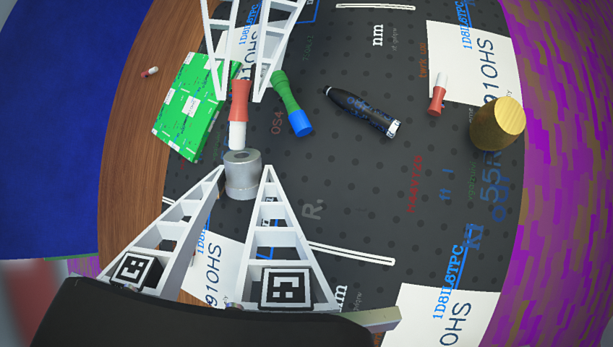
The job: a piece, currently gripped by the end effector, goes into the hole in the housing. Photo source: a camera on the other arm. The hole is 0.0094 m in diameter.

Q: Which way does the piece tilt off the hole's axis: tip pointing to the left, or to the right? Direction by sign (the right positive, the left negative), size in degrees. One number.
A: -8
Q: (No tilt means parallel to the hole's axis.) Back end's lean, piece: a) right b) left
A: a
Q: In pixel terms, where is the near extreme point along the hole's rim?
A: (242, 157)
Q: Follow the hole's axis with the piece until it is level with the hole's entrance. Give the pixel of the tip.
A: (238, 162)
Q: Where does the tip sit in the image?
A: (236, 148)
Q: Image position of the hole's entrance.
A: (241, 154)
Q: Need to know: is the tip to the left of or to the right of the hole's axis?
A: left
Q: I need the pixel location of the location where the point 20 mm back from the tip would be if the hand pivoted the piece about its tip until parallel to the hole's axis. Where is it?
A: (233, 113)
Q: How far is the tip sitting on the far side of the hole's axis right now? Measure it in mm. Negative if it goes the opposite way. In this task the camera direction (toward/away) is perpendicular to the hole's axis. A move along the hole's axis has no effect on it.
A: -10.2
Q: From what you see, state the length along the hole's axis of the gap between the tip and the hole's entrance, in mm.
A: 8.2 mm
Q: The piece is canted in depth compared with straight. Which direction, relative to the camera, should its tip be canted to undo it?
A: Away from the camera
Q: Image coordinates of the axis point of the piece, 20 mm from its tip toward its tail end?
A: (238, 112)
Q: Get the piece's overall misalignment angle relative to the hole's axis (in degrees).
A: 13 degrees
